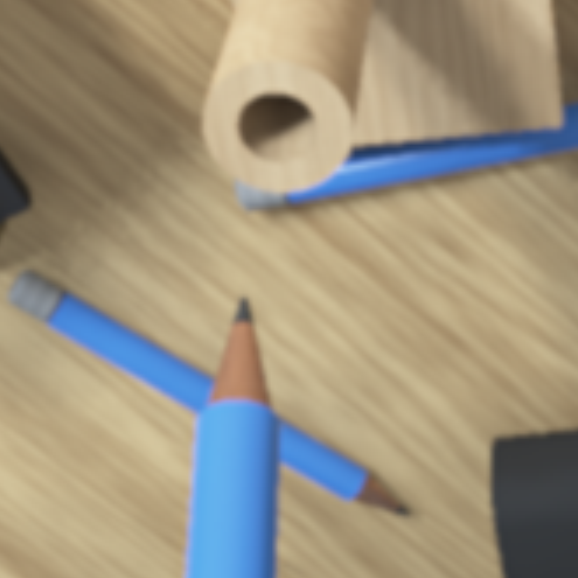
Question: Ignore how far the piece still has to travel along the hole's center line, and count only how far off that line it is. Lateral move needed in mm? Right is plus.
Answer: -1 mm

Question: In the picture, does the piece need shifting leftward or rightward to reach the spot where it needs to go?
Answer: It needs shifting leftward.

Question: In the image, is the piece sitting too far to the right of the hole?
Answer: Yes

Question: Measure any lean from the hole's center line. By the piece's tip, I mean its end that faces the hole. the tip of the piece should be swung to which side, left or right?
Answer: right

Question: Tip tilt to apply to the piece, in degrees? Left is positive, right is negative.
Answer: -9°

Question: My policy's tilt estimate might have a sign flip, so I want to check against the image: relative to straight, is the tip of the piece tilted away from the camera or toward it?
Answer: The tip is tilted toward the camera.
